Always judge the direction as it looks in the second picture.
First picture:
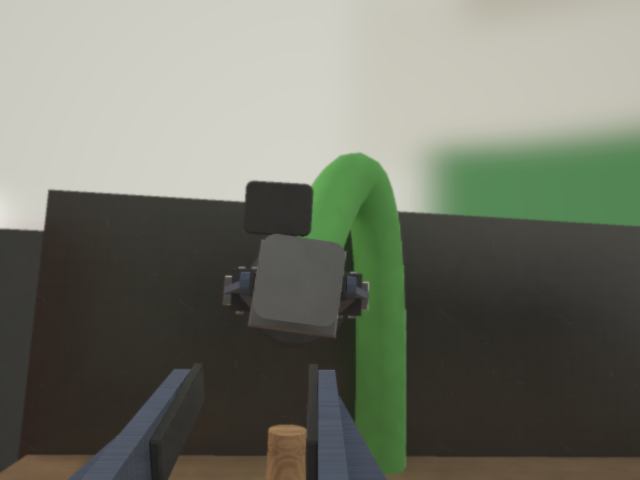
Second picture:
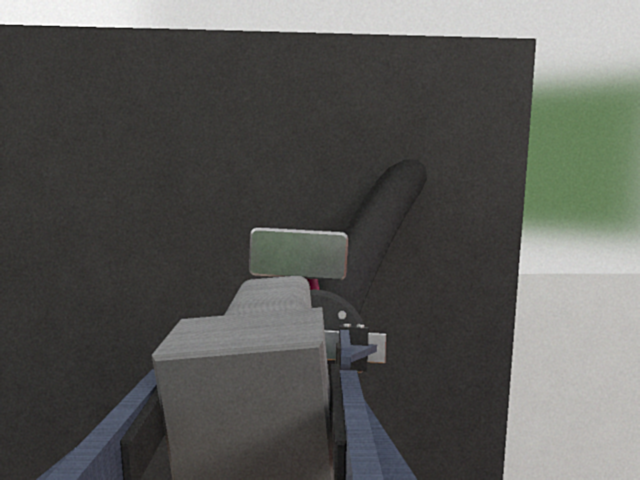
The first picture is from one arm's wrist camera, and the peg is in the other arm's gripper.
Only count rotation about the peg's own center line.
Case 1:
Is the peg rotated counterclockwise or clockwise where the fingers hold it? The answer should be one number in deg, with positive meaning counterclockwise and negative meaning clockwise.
5.5
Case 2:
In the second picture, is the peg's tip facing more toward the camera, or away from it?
away
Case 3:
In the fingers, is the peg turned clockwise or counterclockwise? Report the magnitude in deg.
5.5° counterclockwise
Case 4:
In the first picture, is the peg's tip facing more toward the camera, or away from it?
toward
